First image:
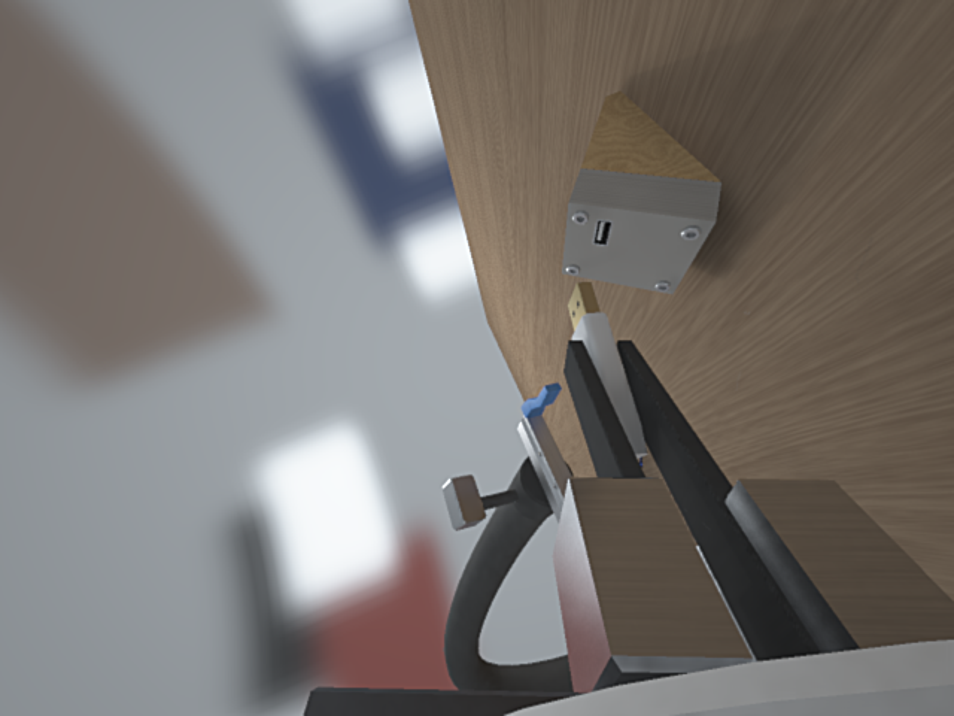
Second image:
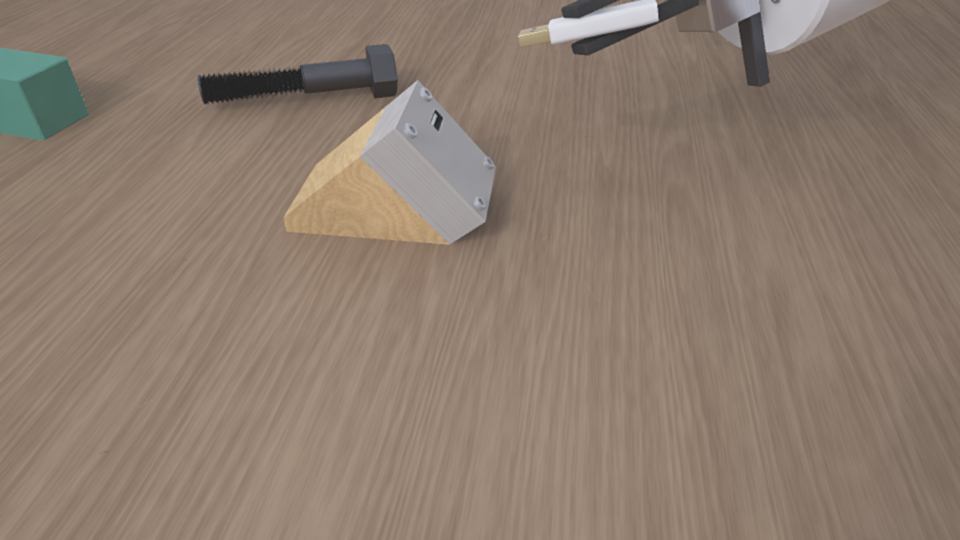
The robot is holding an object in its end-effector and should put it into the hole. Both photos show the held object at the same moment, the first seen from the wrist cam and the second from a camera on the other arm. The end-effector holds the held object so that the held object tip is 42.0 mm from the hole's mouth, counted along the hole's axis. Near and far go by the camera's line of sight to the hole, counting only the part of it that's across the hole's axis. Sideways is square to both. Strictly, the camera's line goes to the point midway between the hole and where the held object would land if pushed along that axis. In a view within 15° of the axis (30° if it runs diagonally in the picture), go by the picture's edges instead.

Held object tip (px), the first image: (578, 293)
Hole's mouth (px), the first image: (602, 233)
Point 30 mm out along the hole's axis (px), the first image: (584, 294)
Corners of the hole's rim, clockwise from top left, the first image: (598, 220), (611, 222), (606, 245), (593, 243)
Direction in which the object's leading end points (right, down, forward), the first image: [-0.10, -0.89, 0.44]
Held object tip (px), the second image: (520, 38)
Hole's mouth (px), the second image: (436, 120)
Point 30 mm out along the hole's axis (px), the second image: (494, 75)
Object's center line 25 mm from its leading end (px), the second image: (584, 25)
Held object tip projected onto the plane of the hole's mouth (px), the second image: (441, 100)
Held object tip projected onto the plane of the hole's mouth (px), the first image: (607, 198)

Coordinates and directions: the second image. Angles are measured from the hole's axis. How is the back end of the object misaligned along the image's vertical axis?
Tilted down

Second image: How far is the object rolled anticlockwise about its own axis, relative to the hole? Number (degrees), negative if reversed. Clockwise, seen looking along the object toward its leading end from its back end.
-9

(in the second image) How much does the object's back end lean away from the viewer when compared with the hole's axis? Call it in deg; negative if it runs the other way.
7

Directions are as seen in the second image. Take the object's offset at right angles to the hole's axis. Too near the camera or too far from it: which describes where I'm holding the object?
Too far from it.

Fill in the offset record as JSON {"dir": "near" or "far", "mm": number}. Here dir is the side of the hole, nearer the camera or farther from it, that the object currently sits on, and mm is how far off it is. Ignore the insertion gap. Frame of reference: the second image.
{"dir": "far", "mm": 16}

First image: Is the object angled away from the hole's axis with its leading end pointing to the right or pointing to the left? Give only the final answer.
Left

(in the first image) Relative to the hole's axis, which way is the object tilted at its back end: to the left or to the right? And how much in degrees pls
26° right

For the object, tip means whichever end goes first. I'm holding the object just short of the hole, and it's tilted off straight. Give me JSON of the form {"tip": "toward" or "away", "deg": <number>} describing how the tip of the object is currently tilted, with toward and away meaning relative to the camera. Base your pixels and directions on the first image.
{"tip": "away", "deg": 2}
